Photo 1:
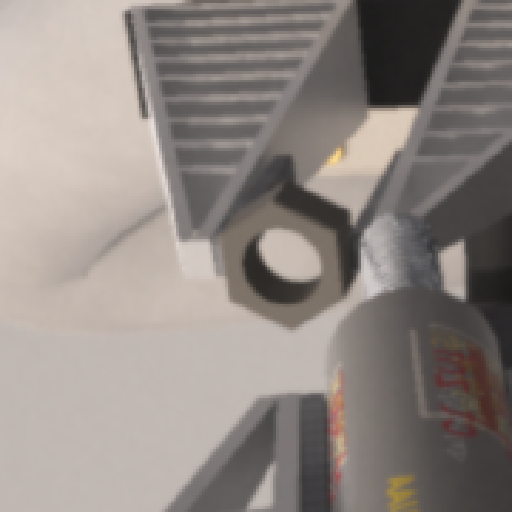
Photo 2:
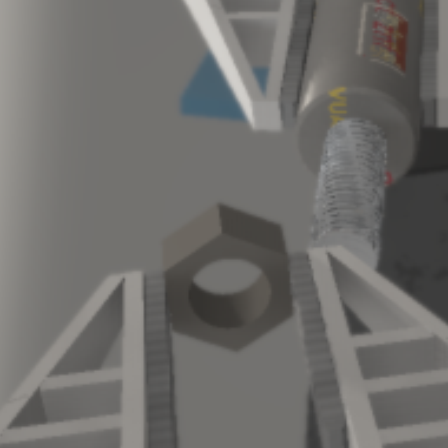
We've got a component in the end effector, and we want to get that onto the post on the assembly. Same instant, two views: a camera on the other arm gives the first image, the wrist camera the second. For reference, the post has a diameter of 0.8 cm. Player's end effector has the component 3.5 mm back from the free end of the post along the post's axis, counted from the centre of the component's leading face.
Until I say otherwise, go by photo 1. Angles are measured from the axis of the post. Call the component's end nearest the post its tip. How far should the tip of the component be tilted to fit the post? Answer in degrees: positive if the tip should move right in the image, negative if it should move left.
+13°
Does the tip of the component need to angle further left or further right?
Further right
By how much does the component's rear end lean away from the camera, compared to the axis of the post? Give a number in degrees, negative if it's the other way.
5
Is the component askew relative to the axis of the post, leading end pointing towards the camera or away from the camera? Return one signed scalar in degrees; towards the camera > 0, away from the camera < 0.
5
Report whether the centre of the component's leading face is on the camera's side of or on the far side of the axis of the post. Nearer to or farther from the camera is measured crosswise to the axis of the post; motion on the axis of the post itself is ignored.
far side
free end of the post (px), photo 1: (398, 245)
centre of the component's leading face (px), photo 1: (281, 267)
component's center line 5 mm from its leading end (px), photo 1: (292, 250)
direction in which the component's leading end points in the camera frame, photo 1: [-0.13, 0.45, -0.88]
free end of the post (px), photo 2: (343, 259)
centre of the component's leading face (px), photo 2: (225, 260)
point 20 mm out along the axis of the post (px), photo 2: (330, 383)
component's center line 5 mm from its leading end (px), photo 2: (228, 285)
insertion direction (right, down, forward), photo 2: [0.08, -0.61, 0.79]
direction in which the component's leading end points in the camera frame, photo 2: [-0.13, -0.50, 0.85]
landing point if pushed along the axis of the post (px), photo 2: (229, 241)
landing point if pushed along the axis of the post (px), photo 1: (281, 283)
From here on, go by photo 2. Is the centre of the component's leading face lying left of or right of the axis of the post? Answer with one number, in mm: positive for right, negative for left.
-13
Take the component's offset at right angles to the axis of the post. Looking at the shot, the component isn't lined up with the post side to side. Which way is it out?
Left
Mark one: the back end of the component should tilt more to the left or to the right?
left
